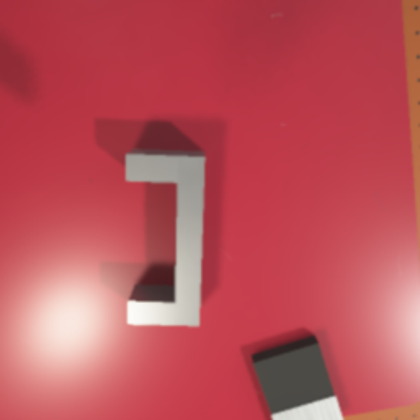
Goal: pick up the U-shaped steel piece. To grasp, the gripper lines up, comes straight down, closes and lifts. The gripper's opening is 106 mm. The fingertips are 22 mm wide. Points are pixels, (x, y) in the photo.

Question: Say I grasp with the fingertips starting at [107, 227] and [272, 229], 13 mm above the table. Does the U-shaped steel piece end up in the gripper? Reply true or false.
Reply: true
